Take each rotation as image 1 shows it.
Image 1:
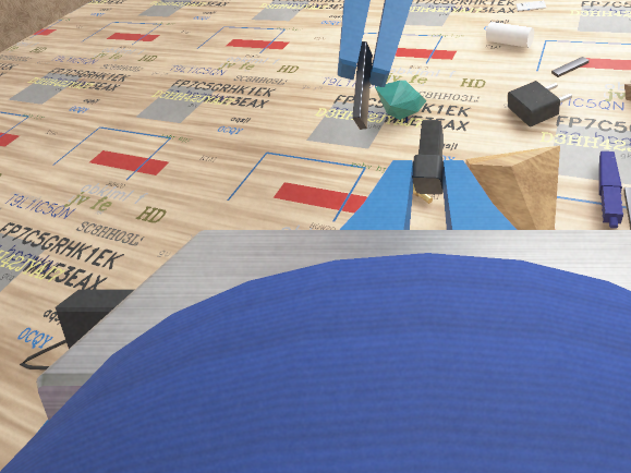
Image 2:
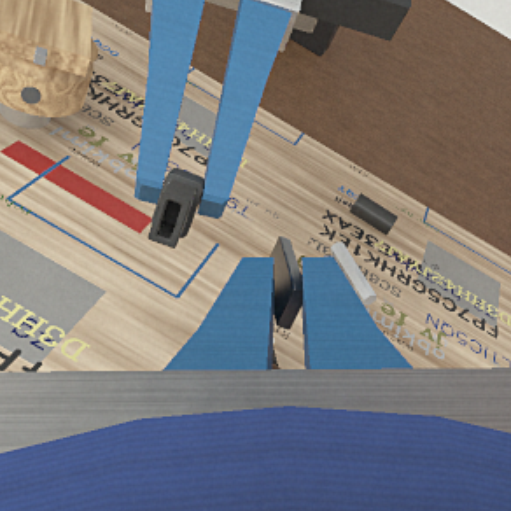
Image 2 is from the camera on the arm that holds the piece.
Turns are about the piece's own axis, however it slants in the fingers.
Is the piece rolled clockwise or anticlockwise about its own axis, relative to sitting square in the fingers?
anticlockwise
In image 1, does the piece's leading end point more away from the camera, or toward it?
toward
